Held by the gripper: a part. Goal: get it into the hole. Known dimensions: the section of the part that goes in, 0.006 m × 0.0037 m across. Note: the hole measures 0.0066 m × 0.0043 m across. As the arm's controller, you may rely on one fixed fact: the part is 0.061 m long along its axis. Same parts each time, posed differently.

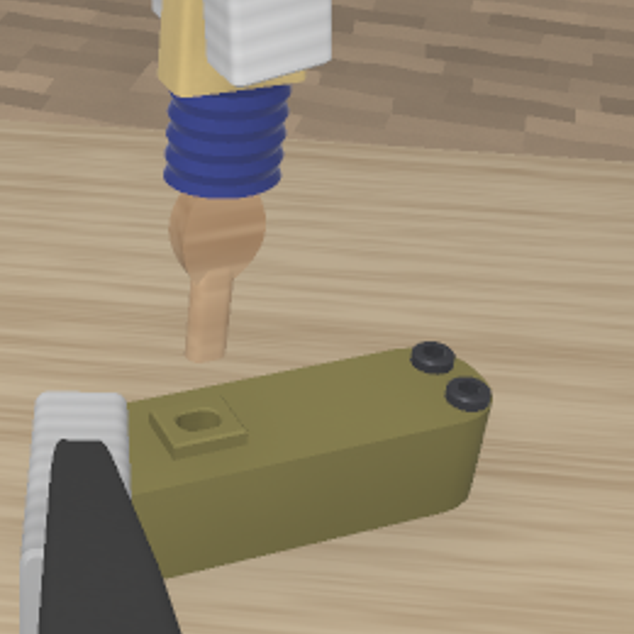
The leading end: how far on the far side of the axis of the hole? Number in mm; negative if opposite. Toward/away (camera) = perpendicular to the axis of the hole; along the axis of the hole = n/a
0

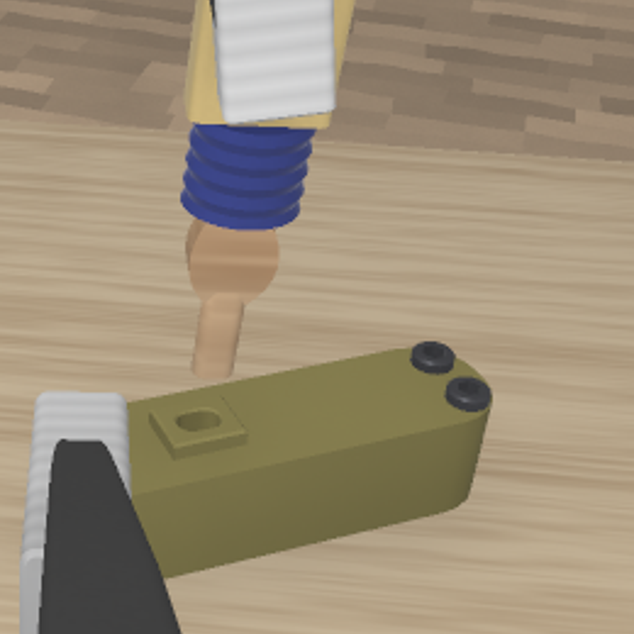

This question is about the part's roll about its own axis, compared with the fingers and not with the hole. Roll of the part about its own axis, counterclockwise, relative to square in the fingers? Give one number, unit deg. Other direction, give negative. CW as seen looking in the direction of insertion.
+1

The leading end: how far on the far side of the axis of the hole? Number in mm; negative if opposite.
+1

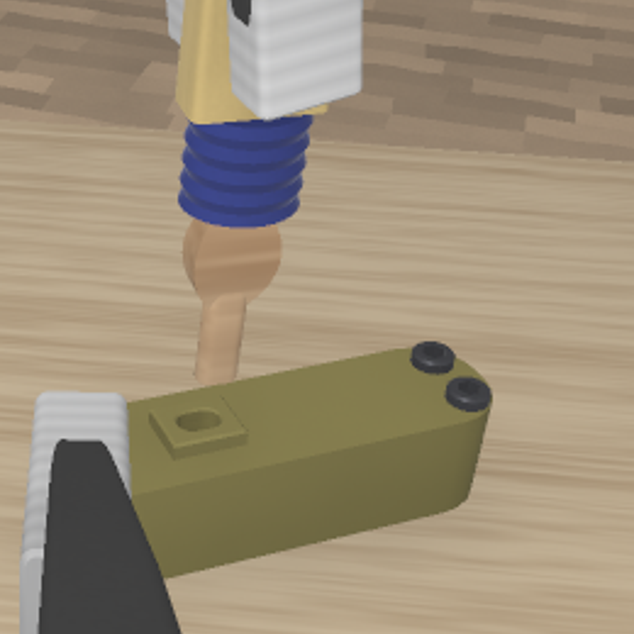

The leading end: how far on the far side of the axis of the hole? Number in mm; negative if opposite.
-4

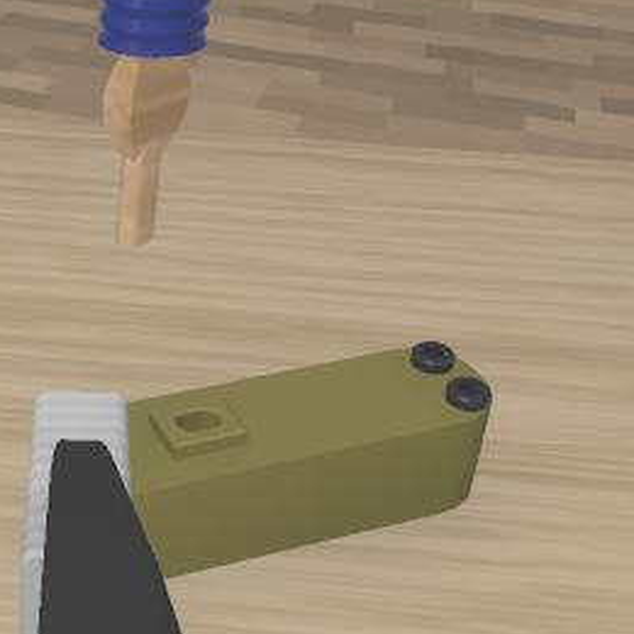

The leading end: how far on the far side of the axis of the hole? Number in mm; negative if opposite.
+6

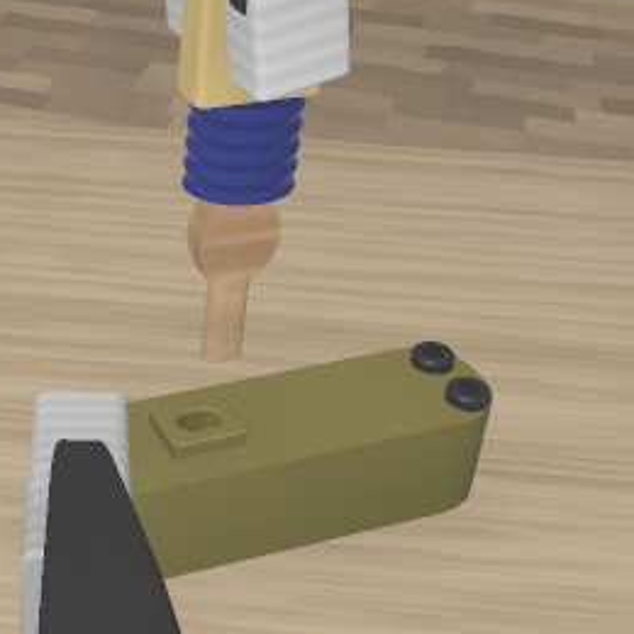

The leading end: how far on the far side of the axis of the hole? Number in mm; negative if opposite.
+7

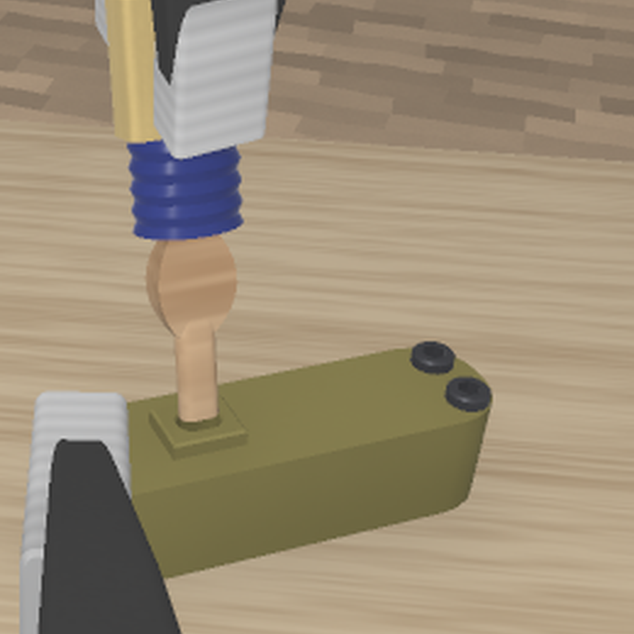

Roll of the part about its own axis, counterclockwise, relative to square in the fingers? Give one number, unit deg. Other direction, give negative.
0

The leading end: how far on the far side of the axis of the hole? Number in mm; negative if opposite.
0

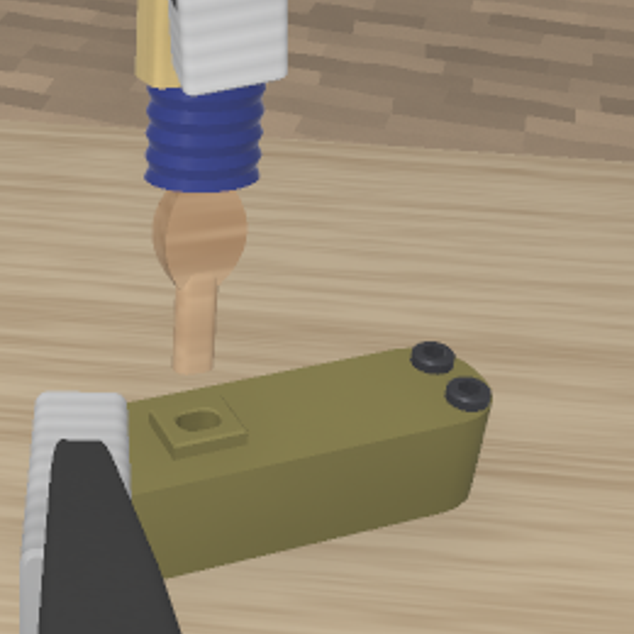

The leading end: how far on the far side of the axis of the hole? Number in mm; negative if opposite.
-1

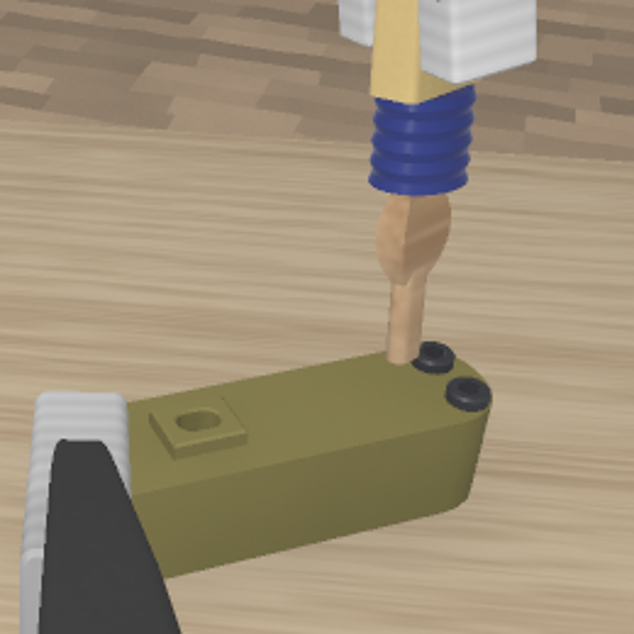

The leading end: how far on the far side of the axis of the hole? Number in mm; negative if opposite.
+20
